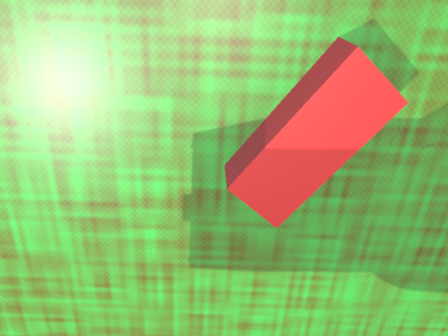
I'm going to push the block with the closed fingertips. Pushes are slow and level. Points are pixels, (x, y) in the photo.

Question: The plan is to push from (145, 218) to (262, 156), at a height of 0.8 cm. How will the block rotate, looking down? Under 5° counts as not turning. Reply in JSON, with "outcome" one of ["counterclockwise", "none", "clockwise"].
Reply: {"outcome": "none"}
